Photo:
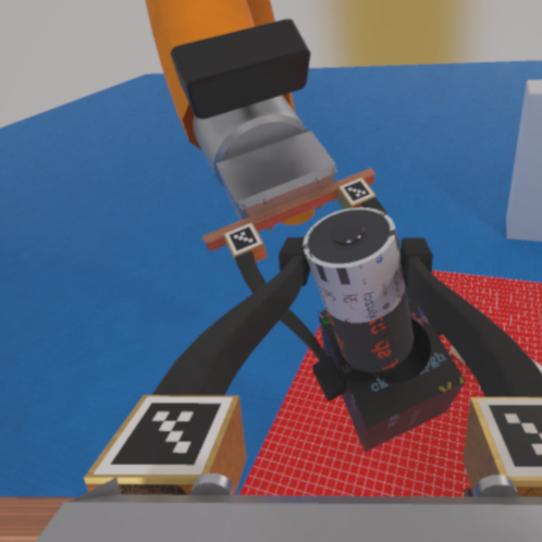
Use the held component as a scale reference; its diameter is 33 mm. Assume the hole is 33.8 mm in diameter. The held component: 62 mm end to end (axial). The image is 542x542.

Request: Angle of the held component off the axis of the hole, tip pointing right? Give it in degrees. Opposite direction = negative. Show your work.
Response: Tip at (376,339)
50 mm back along its center line: (354,257)
If it were straight, that would be at (382,278)
The difference has a component of 32.4 px left
At about 2.79 px/mm, that's 32.4 / 2.79 = 11.6 mm
Its tail end leans asin(11.6 / 50) = 13° that way, so its tip points right
Answer: 13

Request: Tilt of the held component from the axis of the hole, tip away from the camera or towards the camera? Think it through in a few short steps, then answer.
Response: Tip at (376,339)
50 mm back along its center line: (354,257)
If it were straight, that would be at (382,278)
The difference has a component of 19.5 px away from the camera
At about 2.31 px/mm, that's 19.5 / 2.31 = 8.4 mm
Its tail end leans asin(8.4 / 50) = 10° that way, so its tip points towards the camera
Answer: Towards

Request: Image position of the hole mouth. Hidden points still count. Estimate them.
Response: (393,345)

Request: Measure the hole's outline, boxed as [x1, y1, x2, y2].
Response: [356, 312, 430, 382]

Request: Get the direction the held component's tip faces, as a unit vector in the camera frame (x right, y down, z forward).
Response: [0.19, 0.77, 0.61]

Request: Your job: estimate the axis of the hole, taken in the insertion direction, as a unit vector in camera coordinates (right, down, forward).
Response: [0.00, 0.63, 0.77]

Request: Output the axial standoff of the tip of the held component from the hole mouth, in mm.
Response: 5.5 mm

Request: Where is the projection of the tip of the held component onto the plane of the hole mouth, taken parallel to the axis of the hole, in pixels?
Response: (376,344)

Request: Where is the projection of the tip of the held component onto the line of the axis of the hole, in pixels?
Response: (394,340)
